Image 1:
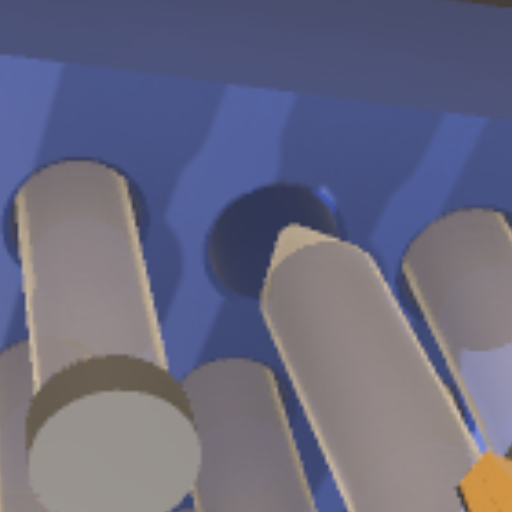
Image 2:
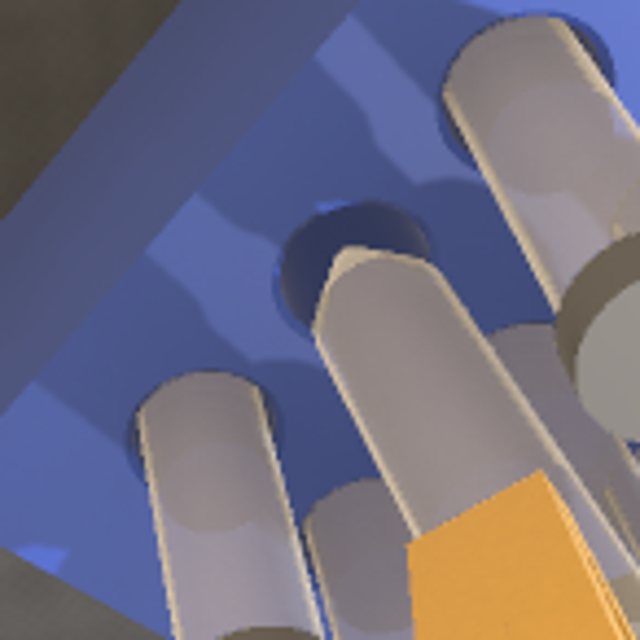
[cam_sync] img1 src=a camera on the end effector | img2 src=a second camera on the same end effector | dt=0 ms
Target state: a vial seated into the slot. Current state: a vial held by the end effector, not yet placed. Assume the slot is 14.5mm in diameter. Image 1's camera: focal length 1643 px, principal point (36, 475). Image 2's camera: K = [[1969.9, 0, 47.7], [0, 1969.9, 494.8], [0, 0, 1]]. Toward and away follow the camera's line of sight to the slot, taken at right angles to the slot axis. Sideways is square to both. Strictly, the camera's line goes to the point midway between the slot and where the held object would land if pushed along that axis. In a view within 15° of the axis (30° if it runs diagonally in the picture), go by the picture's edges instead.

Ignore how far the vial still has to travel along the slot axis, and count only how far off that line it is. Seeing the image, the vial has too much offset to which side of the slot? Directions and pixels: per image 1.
The right
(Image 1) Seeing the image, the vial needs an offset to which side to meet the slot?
The left
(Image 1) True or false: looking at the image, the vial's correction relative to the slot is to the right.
False
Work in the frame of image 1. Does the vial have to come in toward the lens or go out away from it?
out
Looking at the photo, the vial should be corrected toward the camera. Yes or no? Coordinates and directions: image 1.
No
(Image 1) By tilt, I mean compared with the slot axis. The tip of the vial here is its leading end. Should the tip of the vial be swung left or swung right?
It should be swung right.
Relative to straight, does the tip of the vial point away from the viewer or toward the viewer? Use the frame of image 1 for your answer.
toward
